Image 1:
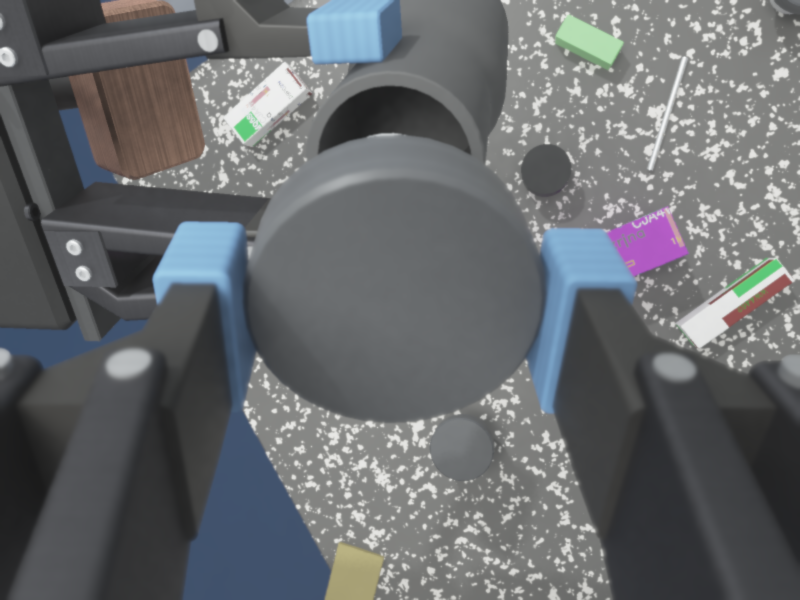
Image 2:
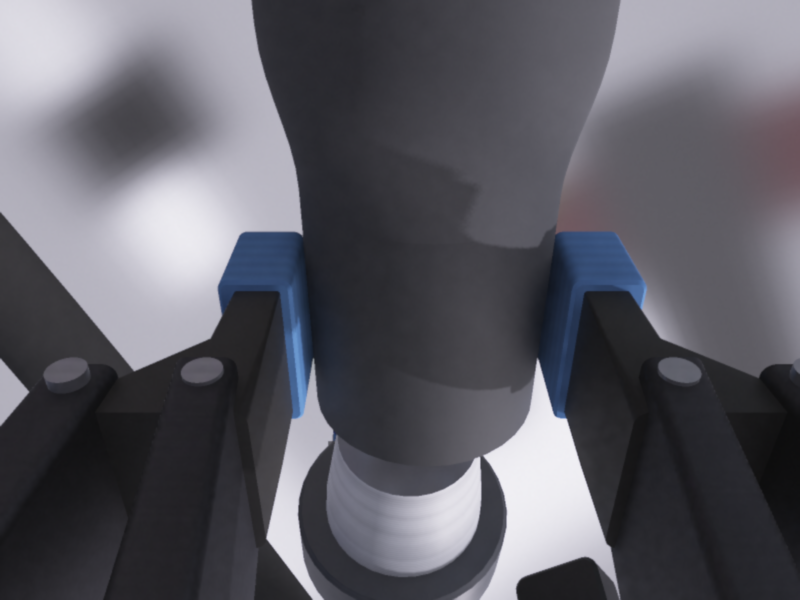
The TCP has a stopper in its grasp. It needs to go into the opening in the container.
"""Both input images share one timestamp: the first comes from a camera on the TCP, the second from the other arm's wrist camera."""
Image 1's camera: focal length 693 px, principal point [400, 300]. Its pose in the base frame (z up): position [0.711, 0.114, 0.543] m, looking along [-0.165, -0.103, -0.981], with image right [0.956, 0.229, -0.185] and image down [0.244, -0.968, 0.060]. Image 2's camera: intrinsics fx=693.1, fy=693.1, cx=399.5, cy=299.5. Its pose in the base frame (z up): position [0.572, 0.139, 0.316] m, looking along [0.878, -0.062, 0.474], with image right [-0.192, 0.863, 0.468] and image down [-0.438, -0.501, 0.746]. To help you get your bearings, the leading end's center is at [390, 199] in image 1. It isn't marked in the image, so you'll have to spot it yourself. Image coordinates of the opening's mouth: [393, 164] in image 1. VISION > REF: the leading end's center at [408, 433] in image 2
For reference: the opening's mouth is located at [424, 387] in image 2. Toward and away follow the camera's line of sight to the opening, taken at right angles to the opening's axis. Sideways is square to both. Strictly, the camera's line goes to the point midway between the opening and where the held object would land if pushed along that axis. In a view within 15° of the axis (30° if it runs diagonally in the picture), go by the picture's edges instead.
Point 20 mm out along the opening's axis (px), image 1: [378, 200]
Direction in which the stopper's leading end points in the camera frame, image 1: [-0.03, -0.54, 0.84]
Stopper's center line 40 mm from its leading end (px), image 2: [400, 530]
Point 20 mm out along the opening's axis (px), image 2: [422, 461]
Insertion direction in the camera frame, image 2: [0.00, -0.83, -0.56]
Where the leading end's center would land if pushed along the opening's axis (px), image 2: [408, 384]
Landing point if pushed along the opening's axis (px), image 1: [398, 176]
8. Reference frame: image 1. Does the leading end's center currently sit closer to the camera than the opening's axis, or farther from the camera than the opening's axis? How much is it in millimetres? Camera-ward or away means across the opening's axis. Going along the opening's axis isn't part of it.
Farther, 2 mm
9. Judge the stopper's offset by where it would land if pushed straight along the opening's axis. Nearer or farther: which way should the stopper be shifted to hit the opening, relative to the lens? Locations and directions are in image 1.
Nearer
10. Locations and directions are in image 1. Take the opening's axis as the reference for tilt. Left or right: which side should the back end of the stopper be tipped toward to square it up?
Left
